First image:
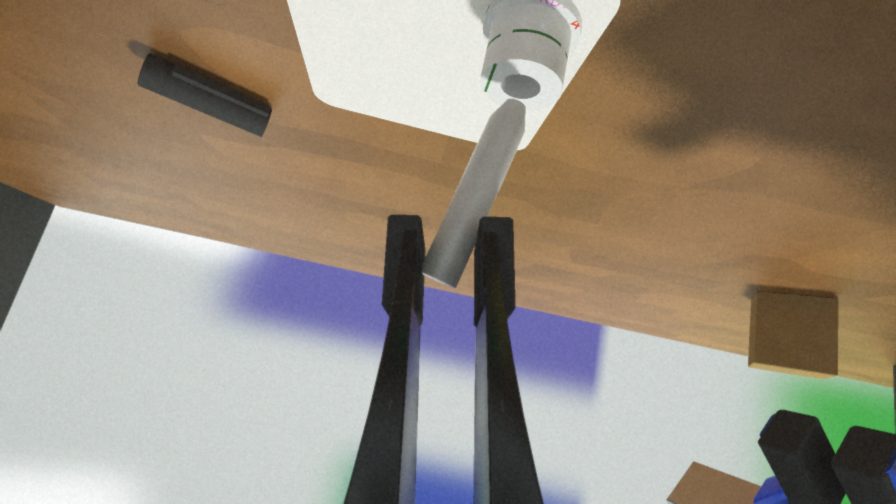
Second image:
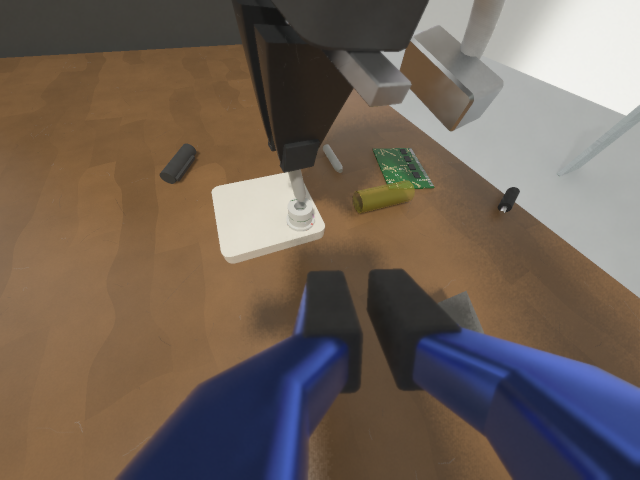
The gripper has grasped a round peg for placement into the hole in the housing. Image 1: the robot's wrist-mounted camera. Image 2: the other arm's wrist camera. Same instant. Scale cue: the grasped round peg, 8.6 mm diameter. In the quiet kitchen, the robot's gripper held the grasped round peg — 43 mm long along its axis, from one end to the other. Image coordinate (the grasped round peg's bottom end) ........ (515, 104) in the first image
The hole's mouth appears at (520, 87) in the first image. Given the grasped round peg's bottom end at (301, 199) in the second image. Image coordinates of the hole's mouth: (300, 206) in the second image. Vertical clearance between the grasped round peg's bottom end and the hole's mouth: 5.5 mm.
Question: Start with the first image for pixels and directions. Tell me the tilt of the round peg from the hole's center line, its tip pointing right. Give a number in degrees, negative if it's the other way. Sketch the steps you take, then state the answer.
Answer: Tip at (515, 104)
30 mm back along its center line: (461, 226)
If it were straight, that would be at (491, 231)
The difference has a component of 30.8 px left
At about 4.75 px/mm, that's 30.8 / 4.75 = 6.5 mm
Its rear end leans asin(6.5 / 30) = 13° that way, so its tip points right
Final answer: +13
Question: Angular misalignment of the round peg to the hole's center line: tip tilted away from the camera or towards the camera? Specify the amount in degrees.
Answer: Towards, 5°
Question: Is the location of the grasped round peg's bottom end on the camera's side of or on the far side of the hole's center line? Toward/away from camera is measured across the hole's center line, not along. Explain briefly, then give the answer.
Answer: The first image: tip at (515, 104), hole at (520, 87)
The second image: tip at (301, 199), hole at (300, 206)
Let g be the gap along the axis, d the offset away from the first image's camera, and s the offset to the right in the first image
s ≈ -0.3 mm
In the first image it looks 3.8 mm out along the axis: 0.82 g + 0.57 d = 3.8
In the second image it looks 1.0 mm across the axis (right is positive): -0.89 d + 0.45 s = 1.0
Solving: g = 5.5 mm, d = -1.3 mm
Final answer: Camera's side
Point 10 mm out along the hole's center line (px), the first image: (512, 126)
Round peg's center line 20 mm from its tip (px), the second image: (295, 175)
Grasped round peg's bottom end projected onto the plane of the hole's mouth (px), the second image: (301, 205)
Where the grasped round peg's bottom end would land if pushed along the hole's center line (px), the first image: (520, 83)
